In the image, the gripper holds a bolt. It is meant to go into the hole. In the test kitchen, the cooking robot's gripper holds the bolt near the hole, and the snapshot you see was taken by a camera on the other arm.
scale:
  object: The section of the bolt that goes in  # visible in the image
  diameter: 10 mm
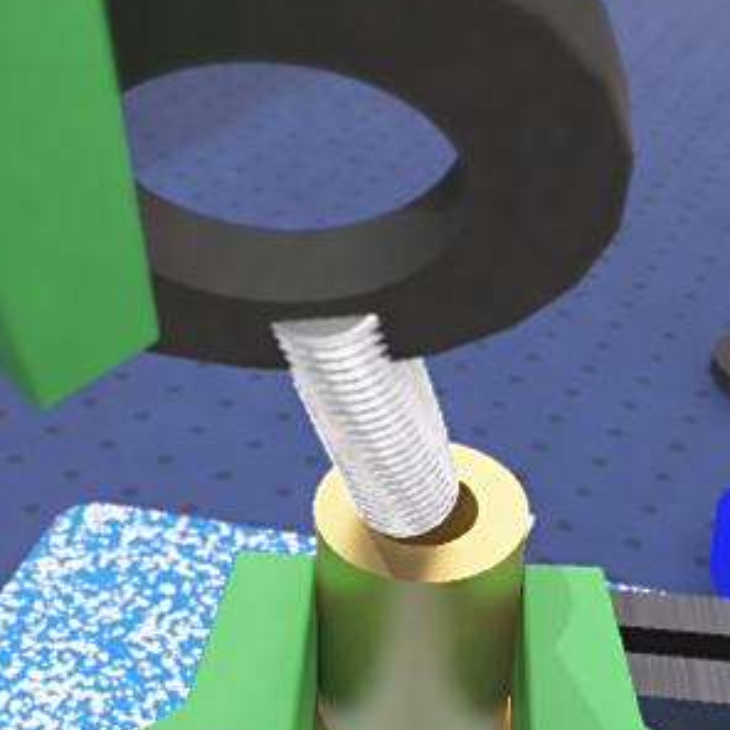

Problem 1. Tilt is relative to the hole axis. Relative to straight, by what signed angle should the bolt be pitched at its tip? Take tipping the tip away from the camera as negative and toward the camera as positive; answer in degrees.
+24.5°
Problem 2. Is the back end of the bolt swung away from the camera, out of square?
No
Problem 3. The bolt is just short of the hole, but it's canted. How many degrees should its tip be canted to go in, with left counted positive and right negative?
+10.2°
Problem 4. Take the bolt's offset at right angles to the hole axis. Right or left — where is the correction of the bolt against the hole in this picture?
Right
